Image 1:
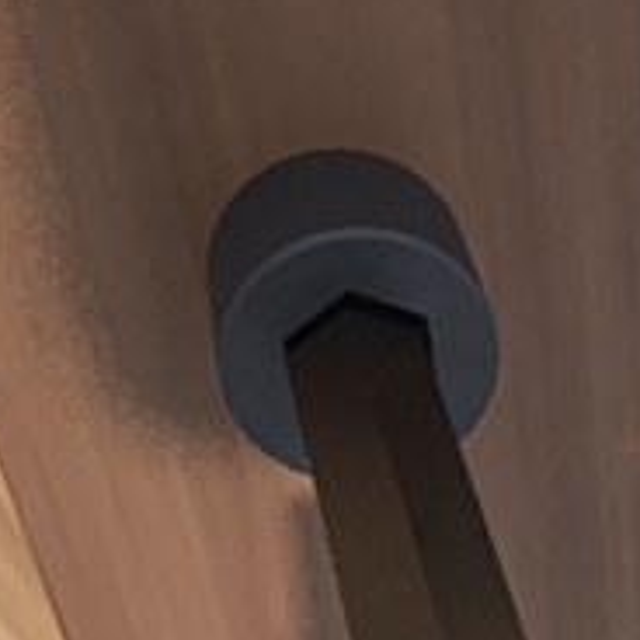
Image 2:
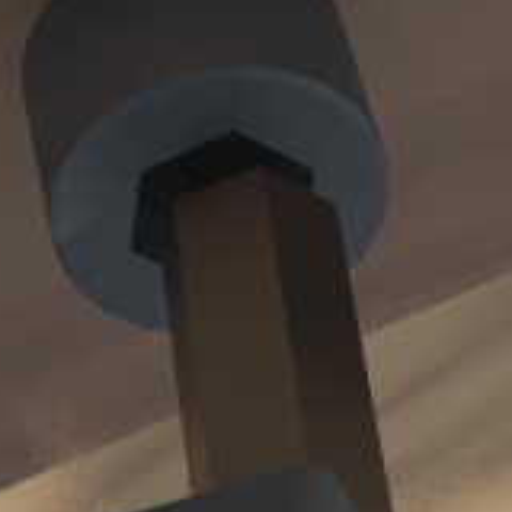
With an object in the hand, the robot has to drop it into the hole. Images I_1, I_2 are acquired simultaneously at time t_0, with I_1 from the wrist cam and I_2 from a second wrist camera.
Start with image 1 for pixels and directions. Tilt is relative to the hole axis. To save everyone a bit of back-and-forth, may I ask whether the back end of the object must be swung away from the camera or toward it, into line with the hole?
Toward

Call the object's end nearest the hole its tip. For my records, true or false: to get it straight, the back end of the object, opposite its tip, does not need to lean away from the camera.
True

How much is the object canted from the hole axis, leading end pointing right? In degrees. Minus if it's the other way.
-1.3

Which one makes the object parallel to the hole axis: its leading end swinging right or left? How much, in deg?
Right, 1.3 degrees

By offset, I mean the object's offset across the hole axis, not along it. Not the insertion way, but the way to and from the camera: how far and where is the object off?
1 mm too close to the camera

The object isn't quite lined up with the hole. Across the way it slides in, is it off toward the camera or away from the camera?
toward
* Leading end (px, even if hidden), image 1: x=357, y=372
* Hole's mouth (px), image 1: x=362, y=366
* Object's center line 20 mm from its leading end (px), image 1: x=423, y=602
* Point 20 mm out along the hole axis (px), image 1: x=412, y=564
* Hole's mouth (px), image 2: x=222, y=210
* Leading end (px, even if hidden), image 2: x=247, y=228
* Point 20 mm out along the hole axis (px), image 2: x=299, y=507
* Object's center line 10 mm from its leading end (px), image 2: x=271, y=383
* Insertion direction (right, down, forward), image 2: [-0.17, -0.66, 0.73]
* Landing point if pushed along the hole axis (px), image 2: x=238, y=196
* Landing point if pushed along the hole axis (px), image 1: x=352, y=351
